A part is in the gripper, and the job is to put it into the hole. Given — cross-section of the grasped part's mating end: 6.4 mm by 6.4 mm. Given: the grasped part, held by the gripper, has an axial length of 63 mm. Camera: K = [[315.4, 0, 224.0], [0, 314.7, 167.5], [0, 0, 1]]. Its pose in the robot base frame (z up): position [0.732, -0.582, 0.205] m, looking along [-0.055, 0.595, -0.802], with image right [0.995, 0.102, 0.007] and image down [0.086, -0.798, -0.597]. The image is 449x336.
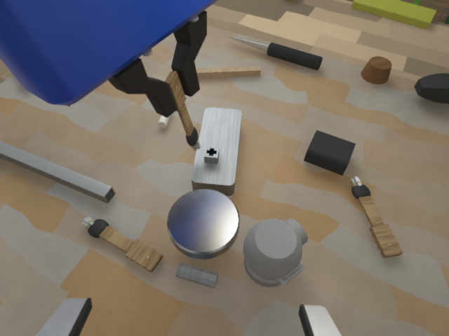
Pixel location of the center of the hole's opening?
[211, 151]
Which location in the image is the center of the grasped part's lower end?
[196, 147]
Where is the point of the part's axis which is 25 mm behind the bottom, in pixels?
[187, 123]
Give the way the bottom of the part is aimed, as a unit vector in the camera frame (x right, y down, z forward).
[0.18, 0.63, 0.76]
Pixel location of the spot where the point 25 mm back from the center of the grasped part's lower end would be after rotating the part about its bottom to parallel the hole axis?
[193, 124]
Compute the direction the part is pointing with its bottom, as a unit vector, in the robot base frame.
[0.19, -0.03, -0.98]
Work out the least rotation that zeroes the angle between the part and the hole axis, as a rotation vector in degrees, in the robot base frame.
[2, 11, 0]
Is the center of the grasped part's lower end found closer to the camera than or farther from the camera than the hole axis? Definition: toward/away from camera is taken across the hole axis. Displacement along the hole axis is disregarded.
Farther
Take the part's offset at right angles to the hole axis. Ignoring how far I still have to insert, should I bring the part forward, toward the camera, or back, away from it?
I should bring it forward.
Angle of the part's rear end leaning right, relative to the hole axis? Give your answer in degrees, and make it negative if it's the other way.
-11
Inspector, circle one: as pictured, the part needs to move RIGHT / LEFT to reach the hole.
Right
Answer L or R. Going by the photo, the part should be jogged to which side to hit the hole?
R
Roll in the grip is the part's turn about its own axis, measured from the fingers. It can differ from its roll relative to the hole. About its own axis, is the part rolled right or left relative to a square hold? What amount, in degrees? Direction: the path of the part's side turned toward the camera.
Can't tell exactly from this view: probably between 6° right and 42° right. I'd look again from closer, or from another side.
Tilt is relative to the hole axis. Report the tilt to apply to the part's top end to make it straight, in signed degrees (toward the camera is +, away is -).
+4°
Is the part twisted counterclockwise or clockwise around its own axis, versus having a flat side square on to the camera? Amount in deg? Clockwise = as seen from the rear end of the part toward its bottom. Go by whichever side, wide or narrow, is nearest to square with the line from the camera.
Hard to tell from this view: probably between 41° clockwise and 5° clockwise. I'd look again from closer, or from another side.
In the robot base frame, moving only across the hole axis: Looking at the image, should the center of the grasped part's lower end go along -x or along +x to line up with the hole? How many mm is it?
11.6 mm +x
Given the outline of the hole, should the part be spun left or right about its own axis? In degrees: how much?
Can't tell exactly from this view: somewhere between 19° left and 16° right. A closer look or another angle would help.
